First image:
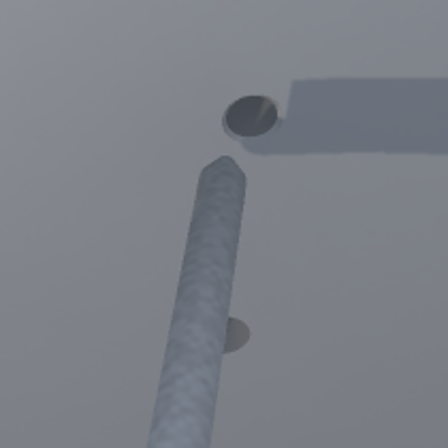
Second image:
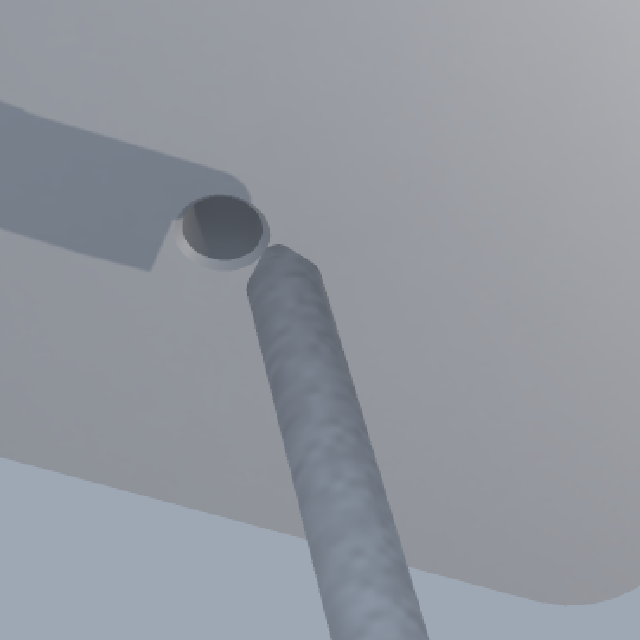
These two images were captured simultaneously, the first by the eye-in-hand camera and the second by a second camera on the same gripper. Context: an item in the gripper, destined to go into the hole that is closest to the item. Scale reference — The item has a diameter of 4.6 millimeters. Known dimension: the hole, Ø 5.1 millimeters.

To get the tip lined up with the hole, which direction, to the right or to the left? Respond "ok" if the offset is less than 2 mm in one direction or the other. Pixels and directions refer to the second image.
Left
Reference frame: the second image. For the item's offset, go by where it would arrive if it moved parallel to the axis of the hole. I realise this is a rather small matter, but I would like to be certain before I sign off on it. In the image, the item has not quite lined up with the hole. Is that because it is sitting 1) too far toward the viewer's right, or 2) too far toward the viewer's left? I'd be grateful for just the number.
1
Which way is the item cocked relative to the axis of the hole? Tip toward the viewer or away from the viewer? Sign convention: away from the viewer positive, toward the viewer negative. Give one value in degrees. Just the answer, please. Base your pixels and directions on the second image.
-2.7
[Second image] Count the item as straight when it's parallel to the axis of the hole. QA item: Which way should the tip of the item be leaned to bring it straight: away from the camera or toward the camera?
The tip should be leaned 2.7° away from the camera.
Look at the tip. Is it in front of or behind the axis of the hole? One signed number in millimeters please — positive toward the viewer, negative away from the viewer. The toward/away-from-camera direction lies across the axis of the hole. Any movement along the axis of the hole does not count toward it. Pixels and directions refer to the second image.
1.5
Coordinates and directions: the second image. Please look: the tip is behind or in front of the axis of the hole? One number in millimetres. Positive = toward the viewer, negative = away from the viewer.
1.5
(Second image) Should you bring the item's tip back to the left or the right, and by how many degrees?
The right, 11.8°
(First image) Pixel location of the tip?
(225,162)
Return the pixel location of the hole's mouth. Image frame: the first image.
(252,119)
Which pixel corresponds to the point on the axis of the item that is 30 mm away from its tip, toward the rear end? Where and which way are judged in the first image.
(183,415)
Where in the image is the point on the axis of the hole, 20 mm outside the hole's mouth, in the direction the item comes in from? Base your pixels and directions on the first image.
(283,263)
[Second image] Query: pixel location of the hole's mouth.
(222,233)
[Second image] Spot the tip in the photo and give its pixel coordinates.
(276,254)
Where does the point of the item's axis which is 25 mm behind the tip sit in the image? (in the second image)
(366,588)
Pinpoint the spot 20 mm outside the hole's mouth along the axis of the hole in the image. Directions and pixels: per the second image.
(203,464)
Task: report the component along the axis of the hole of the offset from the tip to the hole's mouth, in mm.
3.7 mm
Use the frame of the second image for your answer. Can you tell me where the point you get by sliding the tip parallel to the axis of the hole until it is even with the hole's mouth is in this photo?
(277,218)
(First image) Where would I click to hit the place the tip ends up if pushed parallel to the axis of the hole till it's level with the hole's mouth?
(221,139)
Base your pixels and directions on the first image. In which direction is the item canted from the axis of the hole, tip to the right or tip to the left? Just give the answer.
Right
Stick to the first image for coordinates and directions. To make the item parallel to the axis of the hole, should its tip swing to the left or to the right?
Left
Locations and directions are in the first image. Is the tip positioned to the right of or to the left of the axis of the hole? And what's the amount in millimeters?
Left, 3.3 mm
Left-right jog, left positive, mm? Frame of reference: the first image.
-3.3 mm
